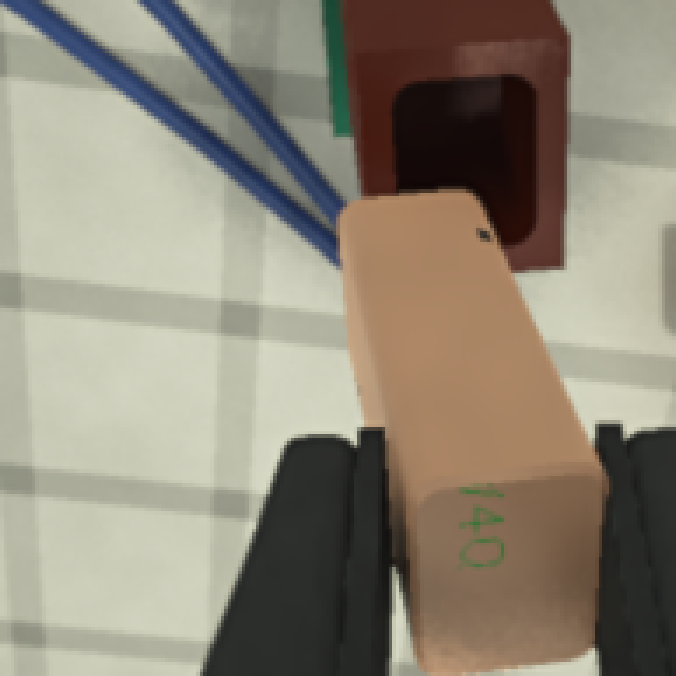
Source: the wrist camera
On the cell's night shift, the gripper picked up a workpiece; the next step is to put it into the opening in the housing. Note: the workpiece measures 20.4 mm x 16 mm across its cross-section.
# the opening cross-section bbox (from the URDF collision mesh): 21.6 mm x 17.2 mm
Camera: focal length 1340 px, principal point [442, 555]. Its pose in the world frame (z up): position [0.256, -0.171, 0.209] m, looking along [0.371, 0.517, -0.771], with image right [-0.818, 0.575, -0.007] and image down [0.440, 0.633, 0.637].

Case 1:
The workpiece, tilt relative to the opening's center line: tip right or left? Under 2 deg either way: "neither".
Left

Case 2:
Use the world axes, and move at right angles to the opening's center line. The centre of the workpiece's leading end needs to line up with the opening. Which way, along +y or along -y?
-y

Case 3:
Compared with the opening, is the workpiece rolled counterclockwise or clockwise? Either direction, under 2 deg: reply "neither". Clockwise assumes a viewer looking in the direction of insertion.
neither

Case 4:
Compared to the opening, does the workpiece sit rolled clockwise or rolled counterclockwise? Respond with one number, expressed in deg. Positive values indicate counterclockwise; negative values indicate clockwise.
-1

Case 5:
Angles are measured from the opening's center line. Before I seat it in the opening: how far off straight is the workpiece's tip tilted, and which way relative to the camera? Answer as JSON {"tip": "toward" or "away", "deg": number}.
{"tip": "away", "deg": 2}

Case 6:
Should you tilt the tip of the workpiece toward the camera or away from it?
toward

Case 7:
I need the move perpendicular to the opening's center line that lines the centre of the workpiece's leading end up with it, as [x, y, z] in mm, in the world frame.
[-10.1, -0.8, -0.9]

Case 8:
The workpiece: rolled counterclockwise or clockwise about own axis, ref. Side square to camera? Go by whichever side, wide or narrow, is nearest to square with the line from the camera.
Clockwise

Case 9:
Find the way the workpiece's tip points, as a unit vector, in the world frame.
[0.16, -0.06, -0.99]

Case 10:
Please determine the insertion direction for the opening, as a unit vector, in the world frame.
[0.09, -0.06, -0.99]

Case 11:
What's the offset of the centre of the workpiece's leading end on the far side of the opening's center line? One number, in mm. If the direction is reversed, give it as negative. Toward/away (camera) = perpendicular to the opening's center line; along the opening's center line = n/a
5

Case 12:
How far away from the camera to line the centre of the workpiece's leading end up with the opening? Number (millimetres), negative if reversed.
-5
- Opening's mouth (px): [466, 167]
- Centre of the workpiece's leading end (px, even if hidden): [412, 278]
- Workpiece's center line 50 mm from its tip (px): [495, 535]
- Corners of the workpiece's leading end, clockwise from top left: [342, 203], [474, 192], [477, 347], [354, 359]
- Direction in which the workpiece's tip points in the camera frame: [-0.16, -0.59, 0.79]
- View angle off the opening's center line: 24 deg

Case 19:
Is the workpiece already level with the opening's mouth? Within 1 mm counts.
No
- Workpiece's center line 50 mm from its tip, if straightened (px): [464, 557]
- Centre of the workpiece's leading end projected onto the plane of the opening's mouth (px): [401, 220]
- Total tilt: 4 deg
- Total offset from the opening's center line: 10 mm
